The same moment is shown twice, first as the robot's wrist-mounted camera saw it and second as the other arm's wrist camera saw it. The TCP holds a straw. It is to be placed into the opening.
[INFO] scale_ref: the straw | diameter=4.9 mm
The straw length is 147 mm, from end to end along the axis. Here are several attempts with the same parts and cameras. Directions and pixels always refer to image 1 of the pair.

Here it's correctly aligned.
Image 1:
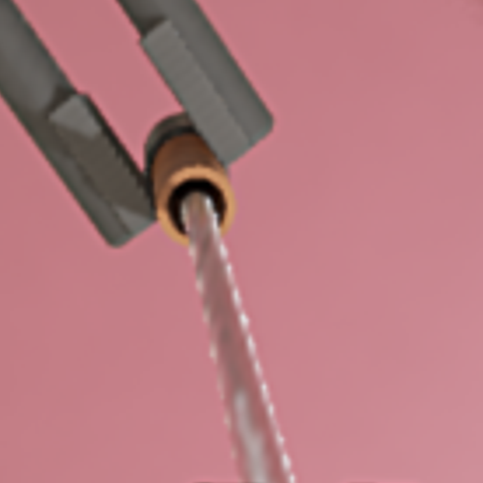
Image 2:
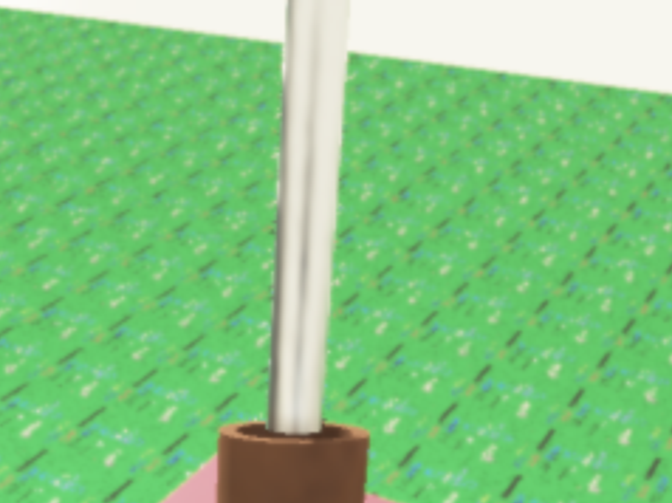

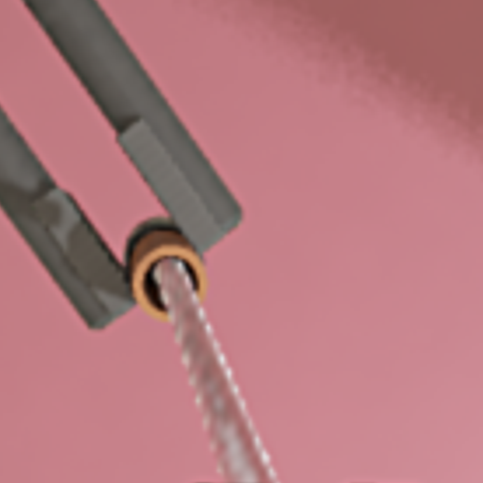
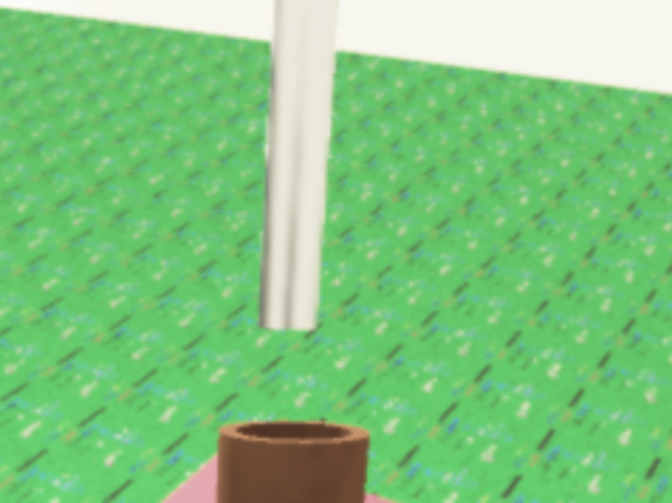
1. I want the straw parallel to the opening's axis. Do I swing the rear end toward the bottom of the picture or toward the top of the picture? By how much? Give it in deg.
Up, 4°
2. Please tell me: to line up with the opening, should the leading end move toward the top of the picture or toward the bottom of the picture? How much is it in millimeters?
Down, 3.1 mm
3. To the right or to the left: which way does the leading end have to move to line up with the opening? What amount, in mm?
Right, 0.5 mm
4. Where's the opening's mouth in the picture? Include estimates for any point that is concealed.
[170, 284]
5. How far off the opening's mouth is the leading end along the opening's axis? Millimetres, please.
8.6 mm

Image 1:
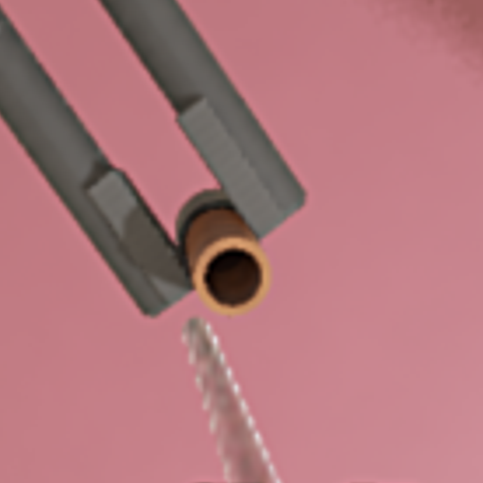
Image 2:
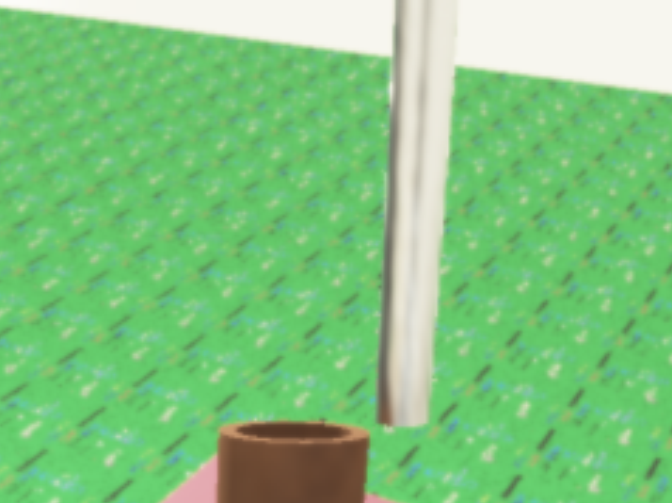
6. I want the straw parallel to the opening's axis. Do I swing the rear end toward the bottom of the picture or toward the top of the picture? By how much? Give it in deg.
Down, 5°
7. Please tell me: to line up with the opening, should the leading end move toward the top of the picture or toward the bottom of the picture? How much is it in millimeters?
Up, 9.1 mm
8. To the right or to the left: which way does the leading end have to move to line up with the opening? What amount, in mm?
Right, 6.0 mm
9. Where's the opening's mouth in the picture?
[232, 277]
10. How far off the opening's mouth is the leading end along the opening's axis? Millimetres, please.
0.4 mm
